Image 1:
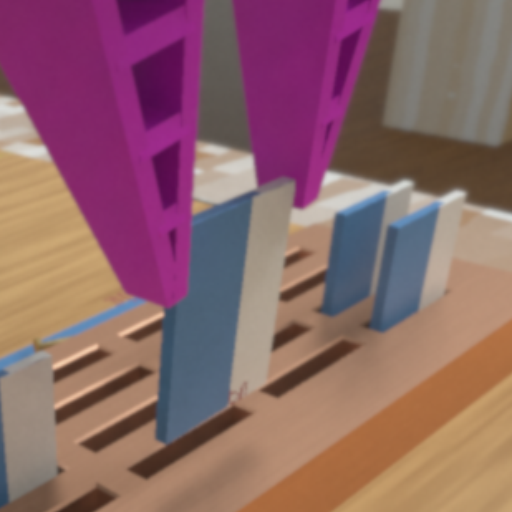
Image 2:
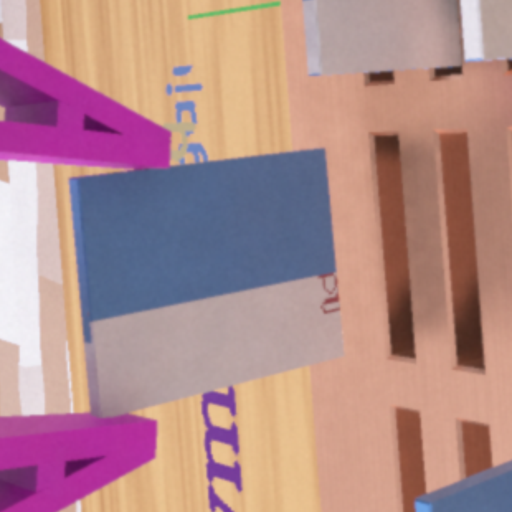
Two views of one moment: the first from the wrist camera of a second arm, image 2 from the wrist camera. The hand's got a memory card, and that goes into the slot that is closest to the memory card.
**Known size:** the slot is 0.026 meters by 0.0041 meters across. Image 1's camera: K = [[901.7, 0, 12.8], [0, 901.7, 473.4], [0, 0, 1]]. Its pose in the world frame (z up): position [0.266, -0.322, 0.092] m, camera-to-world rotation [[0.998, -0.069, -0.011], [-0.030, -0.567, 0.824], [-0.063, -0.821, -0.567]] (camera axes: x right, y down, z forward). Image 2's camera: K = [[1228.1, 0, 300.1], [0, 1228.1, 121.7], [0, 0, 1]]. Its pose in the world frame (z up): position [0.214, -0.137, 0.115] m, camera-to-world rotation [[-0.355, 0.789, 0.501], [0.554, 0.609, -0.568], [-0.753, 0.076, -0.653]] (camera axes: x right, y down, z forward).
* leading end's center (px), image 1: [212, 411]
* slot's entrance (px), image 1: [192, 438]
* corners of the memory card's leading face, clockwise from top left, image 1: [154, 440], [254, 379], [265, 384], [165, 446]
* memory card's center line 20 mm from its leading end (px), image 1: [226, 287]
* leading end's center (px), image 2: [330, 251]
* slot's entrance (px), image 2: [392, 246]
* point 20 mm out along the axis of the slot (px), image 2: [258, 273]
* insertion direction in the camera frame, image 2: [0.75, -0.08, 0.65]
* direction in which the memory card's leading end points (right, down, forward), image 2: [0.78, -0.08, 0.62]
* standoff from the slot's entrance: 0.0064 m
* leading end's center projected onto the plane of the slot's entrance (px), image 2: [370, 243]
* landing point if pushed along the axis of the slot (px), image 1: [209, 447]

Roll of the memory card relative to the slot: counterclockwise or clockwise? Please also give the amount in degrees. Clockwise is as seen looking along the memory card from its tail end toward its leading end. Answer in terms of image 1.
1° counterclockwise

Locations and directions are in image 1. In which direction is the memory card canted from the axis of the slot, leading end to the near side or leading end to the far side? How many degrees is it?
1° to the far side

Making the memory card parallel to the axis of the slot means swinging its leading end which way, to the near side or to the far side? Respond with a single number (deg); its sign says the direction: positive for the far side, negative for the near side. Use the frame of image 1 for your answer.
-1

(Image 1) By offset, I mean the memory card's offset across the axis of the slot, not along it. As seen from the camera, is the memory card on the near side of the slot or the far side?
near

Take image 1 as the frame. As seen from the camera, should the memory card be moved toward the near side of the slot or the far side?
far

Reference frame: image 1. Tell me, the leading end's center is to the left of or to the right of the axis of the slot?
right

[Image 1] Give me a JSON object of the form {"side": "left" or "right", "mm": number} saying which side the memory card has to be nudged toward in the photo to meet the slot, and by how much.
{"side": "left", "mm": 2.8}

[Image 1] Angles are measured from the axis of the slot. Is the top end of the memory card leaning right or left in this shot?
Right.

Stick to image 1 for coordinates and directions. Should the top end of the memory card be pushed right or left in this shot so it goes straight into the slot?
Left.
